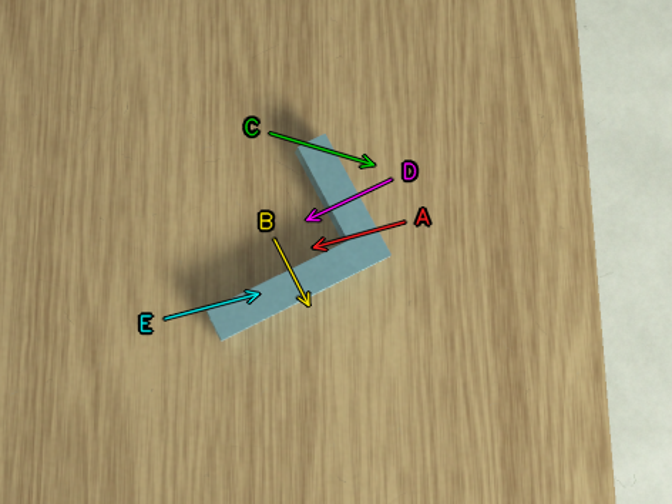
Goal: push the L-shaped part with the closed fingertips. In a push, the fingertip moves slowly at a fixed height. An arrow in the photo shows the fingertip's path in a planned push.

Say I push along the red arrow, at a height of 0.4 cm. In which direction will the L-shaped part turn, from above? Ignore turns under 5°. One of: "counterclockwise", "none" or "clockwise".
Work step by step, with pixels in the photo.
The push goes from (404, 222) to (313, 247).
In the photo, it goes mostly left.
The center of mass is at (311, 249).
The push's line passes through the center of mass.
Pushing left, through the center of mass, slides it with almost no turn.
Answer: none
